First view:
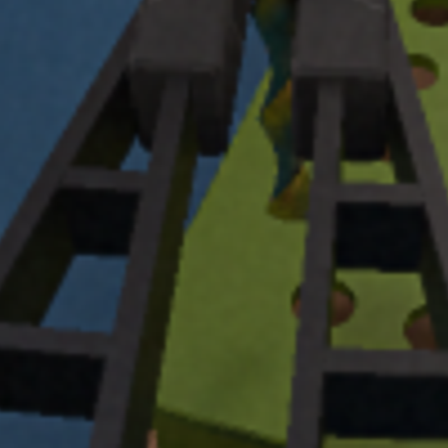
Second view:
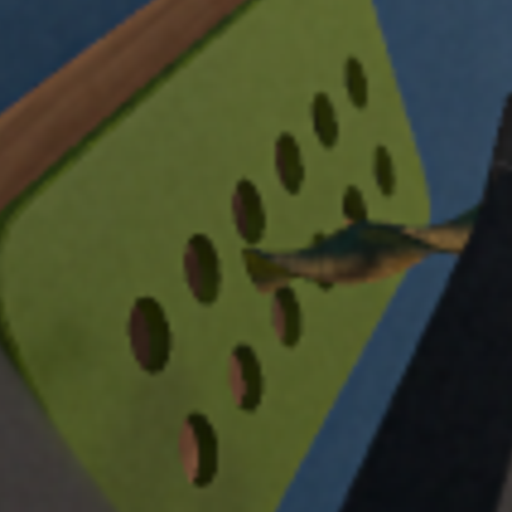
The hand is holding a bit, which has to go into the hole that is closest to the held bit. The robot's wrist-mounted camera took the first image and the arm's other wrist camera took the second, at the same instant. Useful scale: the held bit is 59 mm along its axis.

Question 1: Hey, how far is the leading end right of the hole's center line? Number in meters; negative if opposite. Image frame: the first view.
-0.0031

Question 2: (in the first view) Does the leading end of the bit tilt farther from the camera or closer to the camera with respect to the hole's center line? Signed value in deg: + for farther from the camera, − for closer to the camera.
-1

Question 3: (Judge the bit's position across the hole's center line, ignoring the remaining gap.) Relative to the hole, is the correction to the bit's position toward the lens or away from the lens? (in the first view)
Toward the lens

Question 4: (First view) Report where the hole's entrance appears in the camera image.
[323, 302]

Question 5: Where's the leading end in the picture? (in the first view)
[291, 213]

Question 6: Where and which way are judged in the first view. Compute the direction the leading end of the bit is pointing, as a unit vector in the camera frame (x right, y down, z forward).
[0.02, 0.81, 0.58]

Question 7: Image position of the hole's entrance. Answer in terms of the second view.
[150, 335]

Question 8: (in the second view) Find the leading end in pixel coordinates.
[254, 271]

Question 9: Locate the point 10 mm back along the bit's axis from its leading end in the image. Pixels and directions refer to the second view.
[356, 253]

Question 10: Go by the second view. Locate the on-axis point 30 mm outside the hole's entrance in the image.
[452, 294]

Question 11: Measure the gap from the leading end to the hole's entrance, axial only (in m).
0.0119

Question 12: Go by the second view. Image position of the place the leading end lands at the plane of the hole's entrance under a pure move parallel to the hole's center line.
[143, 287]

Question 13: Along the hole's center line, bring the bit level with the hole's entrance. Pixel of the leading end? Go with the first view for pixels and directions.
[294, 281]
